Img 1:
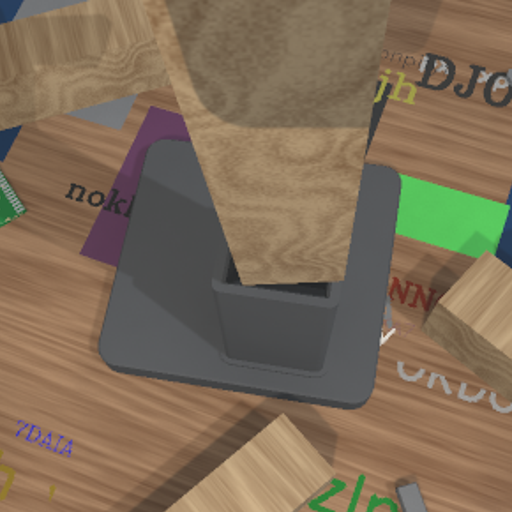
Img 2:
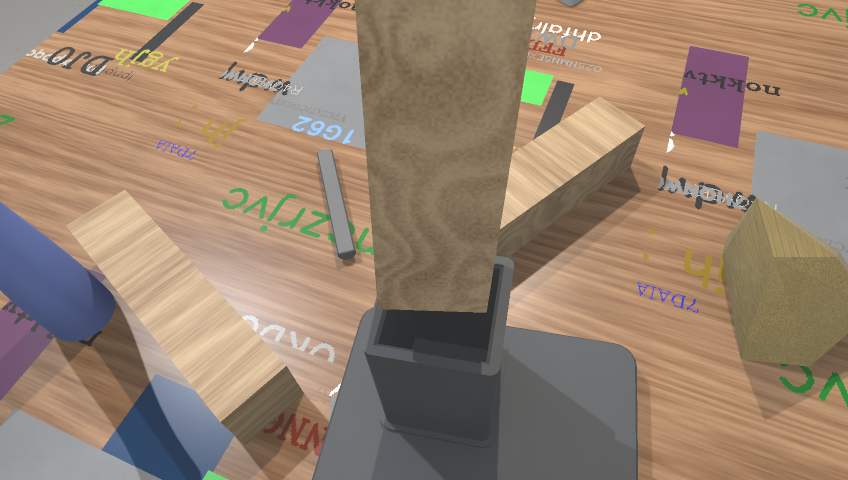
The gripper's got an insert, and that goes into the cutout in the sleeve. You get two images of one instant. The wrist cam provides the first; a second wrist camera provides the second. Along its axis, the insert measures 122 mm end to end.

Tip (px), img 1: (291, 234)
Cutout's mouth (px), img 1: (283, 241)
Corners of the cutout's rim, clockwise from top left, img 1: (243, 191), (341, 204), (326, 294), (225, 280)
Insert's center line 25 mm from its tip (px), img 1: (288, 195)
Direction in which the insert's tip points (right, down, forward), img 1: [0.12, 0.11, 0.99]
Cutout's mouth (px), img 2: (441, 303)
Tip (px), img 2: (433, 269)
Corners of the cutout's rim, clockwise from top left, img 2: (402, 252), (500, 267), (486, 360), (377, 342)
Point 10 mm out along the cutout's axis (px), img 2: (440, 285)
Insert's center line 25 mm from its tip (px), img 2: (436, 201)
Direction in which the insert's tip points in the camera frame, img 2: [-0.02, 0.69, 0.72]
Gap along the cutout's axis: 11.4 mm
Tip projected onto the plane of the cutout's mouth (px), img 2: (434, 290)
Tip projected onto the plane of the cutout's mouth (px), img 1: (290, 254)
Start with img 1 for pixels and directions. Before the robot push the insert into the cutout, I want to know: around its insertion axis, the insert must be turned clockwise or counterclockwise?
Clockwise
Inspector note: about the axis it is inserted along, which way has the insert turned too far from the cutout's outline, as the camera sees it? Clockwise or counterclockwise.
counterclockwise
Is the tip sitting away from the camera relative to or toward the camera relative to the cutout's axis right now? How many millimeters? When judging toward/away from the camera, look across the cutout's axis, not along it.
4.0 mm toward
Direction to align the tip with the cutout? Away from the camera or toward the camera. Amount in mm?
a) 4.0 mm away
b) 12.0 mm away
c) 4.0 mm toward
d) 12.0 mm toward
a
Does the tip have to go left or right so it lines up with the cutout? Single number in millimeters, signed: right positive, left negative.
-2.2
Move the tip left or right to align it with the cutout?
Left
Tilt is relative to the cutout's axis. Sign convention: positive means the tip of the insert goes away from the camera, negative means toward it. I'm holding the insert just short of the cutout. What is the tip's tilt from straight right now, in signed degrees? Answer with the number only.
9
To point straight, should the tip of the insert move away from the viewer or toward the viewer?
toward
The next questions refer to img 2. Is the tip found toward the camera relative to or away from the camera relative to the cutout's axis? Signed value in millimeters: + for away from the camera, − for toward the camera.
+4.3
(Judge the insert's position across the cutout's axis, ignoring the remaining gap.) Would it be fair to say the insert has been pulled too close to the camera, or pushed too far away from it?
pushed
